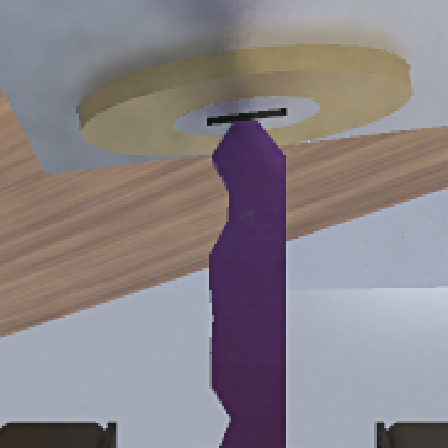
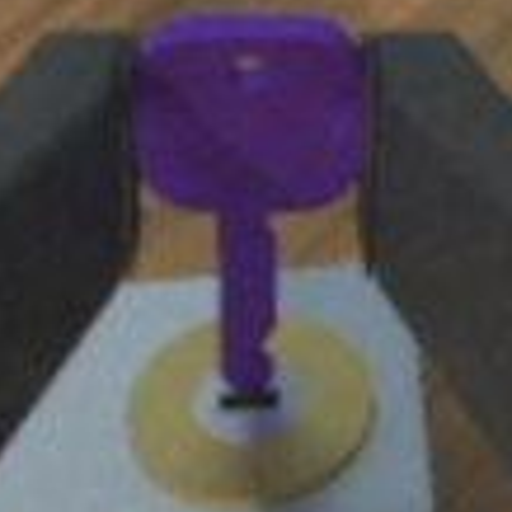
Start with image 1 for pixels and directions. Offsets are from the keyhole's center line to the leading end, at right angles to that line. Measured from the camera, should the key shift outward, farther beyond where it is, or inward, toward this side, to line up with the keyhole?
Inward

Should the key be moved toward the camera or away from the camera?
toward the camera

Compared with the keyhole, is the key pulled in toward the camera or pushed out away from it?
Pushed out

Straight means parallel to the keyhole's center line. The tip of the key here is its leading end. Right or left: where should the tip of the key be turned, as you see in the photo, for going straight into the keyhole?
left

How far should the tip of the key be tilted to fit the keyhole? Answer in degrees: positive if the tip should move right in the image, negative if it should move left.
-7°

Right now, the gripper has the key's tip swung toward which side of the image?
Right
